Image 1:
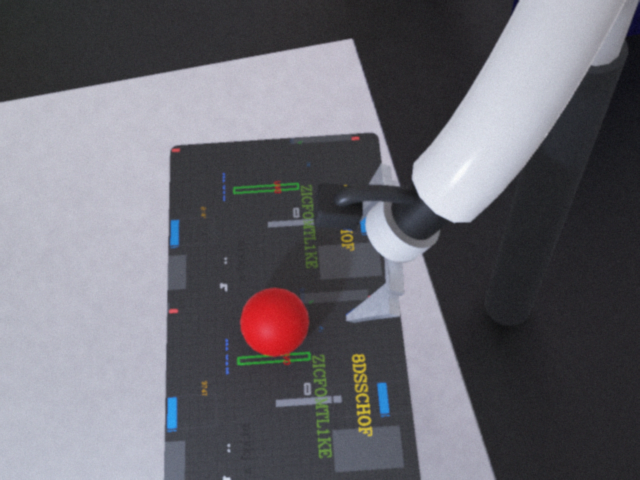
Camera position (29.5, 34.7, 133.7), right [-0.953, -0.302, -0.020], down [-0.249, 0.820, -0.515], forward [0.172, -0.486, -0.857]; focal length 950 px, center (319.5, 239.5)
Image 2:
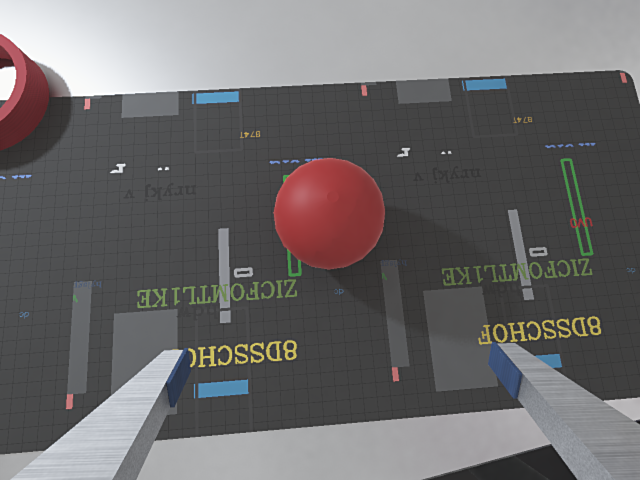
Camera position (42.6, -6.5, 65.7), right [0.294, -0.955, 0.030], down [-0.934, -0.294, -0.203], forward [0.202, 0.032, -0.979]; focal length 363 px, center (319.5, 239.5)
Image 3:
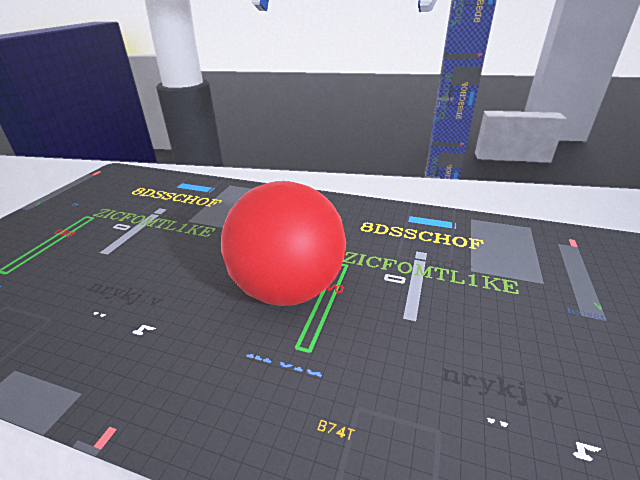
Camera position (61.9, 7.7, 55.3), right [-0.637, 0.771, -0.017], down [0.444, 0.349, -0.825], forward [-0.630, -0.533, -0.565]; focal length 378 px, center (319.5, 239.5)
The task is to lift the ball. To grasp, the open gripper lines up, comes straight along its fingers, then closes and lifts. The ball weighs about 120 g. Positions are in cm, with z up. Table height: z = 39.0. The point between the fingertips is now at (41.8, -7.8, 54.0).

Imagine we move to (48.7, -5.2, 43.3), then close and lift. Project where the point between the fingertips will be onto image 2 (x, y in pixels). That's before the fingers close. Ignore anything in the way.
(318, 216)

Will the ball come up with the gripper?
Yes.

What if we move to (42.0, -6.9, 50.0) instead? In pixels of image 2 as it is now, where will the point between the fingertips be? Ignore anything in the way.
(314, 333)

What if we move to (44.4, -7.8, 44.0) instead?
(339, 292)

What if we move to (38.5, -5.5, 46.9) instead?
(264, 393)
